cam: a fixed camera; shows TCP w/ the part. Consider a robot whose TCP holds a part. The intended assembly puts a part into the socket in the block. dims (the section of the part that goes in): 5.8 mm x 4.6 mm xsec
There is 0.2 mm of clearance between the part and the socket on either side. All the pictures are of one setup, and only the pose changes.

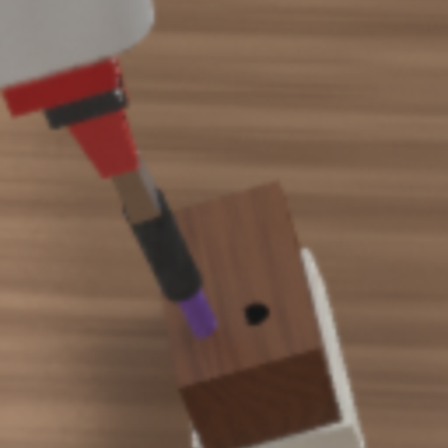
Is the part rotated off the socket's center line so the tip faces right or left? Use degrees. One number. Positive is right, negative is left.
4

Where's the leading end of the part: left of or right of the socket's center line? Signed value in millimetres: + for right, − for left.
-10
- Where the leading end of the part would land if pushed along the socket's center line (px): [202, 328]
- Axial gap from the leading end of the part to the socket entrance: 0 mm

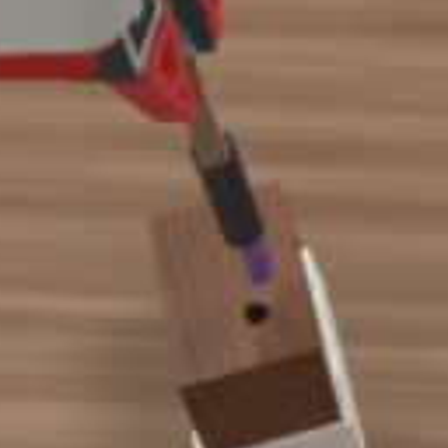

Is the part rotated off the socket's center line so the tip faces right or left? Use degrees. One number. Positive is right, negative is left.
1

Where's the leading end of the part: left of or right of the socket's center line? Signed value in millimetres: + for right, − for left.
3
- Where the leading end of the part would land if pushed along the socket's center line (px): [270, 310]
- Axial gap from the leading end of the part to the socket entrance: 10 mm

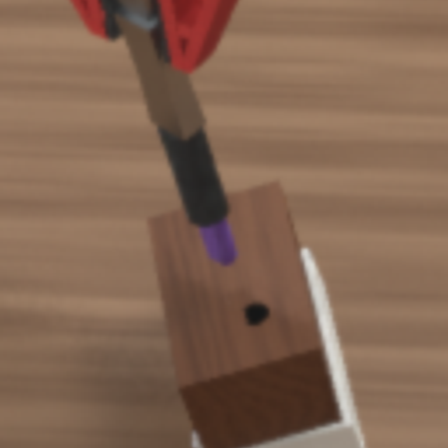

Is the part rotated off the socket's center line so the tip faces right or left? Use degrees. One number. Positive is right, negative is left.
-1

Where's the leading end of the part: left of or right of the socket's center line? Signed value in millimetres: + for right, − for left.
-2
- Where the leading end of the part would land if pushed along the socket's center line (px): [234, 289]
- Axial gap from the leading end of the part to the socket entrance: 9 mm

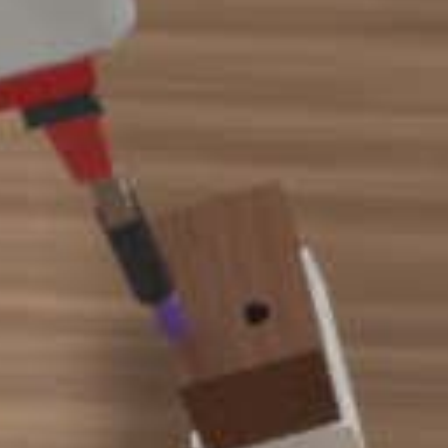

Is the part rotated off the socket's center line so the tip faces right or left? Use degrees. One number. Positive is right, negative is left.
3

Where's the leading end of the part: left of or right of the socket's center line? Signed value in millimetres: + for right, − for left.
-16
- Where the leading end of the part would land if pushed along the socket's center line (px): [175, 336]
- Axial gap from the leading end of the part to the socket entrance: 2 mm

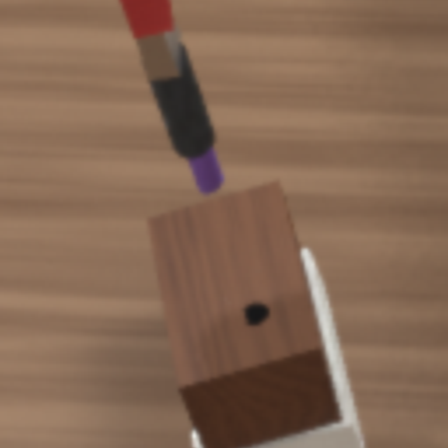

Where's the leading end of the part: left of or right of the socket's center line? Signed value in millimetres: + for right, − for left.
0
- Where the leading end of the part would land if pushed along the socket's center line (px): [246, 293]
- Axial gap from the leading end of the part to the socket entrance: 30 mm

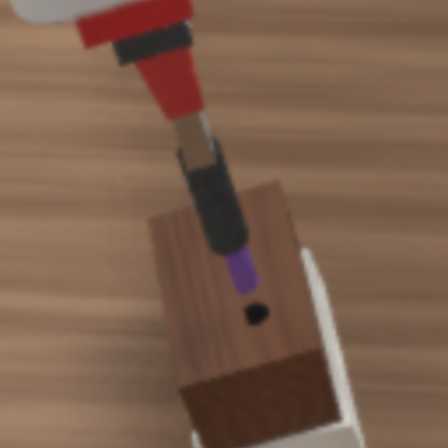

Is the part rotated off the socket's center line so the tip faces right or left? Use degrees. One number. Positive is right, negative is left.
0

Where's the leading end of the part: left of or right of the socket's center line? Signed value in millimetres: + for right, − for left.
0
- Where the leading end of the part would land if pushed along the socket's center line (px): [254, 314]
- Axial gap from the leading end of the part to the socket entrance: 8 mm

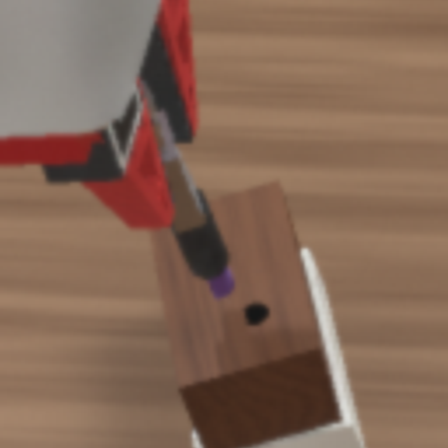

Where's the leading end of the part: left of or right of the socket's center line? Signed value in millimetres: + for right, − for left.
-4
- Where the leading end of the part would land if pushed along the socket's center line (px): [228, 310]
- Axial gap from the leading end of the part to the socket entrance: 7 mm

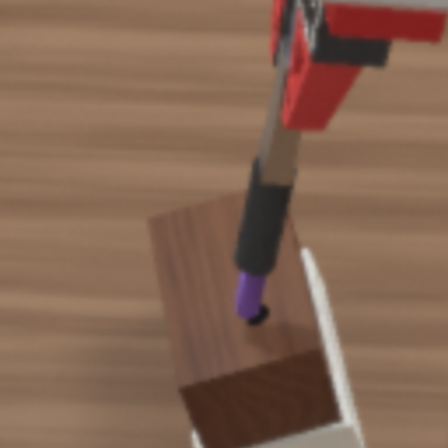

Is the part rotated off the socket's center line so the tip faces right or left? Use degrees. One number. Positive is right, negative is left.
-23

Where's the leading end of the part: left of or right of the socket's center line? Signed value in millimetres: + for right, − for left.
-1
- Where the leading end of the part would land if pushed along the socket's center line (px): [250, 326]
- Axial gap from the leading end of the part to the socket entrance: 5 mm
